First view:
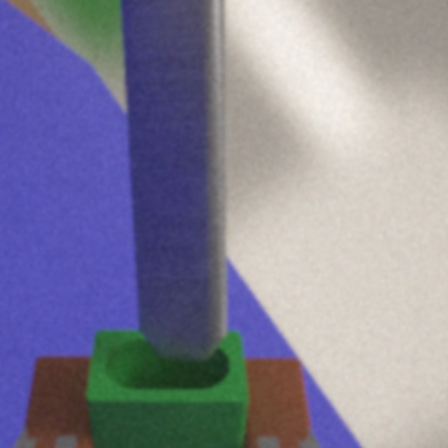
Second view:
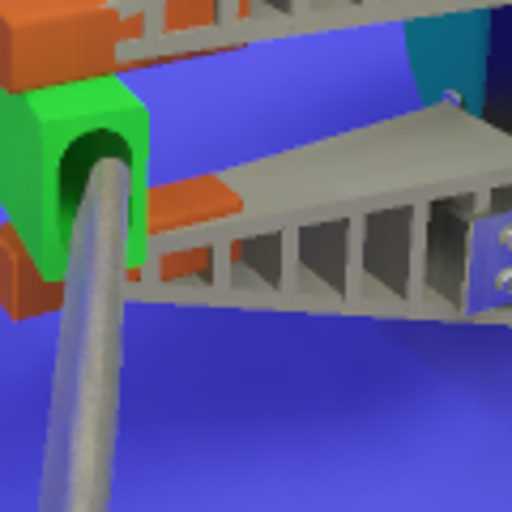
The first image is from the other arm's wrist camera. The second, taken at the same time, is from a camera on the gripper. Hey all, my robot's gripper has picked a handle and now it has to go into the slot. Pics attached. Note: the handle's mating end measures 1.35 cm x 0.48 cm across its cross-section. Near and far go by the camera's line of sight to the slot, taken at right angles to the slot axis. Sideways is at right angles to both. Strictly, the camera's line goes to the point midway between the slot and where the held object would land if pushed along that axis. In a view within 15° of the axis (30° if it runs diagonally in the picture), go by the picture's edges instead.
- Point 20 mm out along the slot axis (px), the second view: [154, 275]

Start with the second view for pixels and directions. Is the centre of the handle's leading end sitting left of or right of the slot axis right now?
Right

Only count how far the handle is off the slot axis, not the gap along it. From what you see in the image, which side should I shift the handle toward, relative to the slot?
The left
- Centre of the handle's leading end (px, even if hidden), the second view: [102, 186]
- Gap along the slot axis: 2.0 mm
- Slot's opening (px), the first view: [167, 363]
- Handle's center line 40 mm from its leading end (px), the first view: [173, 73]
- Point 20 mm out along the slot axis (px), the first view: [168, 260]
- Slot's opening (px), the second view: [95, 195]

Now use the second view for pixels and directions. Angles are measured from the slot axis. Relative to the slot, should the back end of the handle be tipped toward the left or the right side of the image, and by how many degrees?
Toward the right side, 21 degrees

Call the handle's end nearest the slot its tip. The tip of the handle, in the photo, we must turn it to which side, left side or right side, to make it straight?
left
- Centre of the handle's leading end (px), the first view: [183, 355]
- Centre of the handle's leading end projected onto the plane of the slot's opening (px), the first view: [182, 364]

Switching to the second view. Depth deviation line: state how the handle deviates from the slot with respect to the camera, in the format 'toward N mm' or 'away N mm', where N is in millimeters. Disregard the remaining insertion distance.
toward 1.9 mm

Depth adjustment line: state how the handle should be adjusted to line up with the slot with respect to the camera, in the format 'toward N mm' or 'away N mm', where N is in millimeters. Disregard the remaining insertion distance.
away 1.9 mm
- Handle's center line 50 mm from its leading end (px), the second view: [77, 467]

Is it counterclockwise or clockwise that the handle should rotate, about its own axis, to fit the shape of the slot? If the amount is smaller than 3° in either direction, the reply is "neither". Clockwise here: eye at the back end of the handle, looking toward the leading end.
Counterclockwise
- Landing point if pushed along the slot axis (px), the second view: [96, 179]
